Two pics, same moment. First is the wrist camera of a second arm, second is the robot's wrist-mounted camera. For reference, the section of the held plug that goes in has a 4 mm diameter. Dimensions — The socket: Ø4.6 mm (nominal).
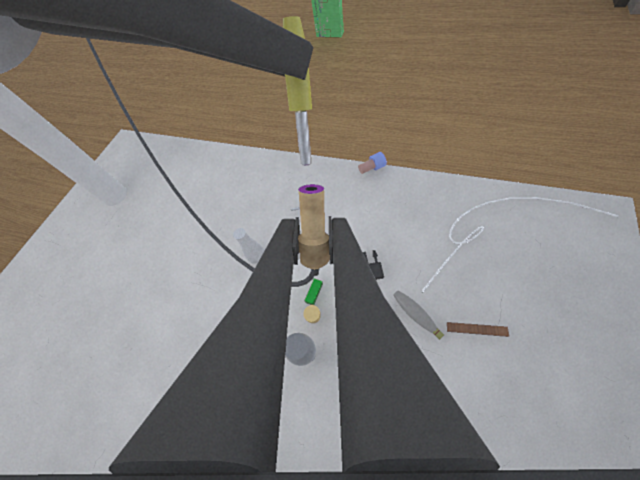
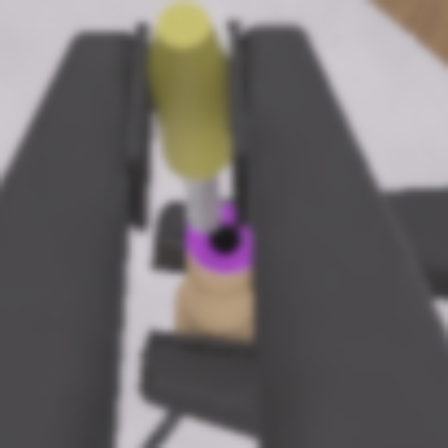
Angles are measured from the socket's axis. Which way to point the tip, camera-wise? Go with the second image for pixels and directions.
Toward the camera.
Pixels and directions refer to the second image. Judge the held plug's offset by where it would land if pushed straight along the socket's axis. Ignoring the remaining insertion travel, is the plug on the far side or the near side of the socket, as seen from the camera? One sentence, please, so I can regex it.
It is on the near side.
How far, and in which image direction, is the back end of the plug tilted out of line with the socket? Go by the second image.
3.8° to the left
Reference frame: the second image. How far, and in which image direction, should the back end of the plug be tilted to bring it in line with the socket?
3.8° to the right
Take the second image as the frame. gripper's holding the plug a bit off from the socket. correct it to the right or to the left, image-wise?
to the right
